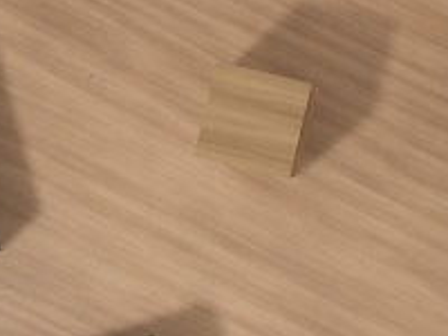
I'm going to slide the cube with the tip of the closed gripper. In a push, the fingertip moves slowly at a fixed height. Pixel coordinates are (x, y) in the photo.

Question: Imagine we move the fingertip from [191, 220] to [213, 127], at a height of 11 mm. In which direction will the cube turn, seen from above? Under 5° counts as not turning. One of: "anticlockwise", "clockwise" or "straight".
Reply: clockwise
